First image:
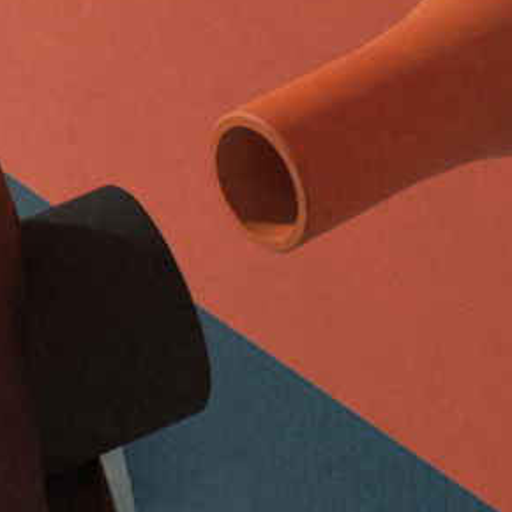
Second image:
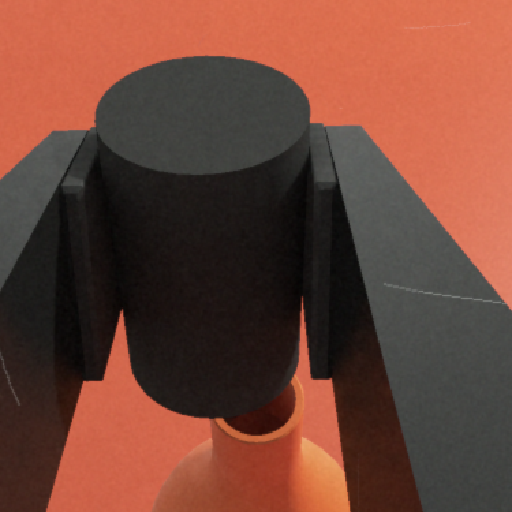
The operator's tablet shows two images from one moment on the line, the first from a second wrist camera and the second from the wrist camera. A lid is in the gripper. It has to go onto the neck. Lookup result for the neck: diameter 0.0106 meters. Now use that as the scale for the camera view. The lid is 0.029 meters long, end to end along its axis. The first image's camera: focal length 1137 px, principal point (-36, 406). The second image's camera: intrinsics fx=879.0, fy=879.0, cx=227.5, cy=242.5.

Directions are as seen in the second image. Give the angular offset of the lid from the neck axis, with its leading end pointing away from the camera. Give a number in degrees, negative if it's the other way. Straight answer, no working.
-11
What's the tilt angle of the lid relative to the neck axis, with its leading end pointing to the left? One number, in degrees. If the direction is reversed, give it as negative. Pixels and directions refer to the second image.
1
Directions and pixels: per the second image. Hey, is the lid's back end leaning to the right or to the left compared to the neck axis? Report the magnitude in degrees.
1 degree right
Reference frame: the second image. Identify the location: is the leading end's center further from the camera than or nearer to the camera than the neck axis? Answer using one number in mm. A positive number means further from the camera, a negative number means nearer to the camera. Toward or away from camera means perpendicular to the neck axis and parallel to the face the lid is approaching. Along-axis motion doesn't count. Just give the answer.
0
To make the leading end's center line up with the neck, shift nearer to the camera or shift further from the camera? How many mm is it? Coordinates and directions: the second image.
0 mm
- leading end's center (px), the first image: (154, 298)
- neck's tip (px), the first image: (255, 184)
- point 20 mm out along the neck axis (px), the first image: (14, 308)
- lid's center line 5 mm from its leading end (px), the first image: (88, 326)
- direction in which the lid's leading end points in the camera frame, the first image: [0.92, -0.39, 0.08]
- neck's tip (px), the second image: (256, 398)
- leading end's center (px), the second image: (214, 352)
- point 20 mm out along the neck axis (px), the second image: (254, 296)
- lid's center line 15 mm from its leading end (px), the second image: (209, 239)
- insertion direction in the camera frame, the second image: [0.03, 0.60, 0.80]
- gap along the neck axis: 10 mm
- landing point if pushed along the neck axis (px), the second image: (218, 398)
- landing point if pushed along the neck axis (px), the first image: (267, 238)
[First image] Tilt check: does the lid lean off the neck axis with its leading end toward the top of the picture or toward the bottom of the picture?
down
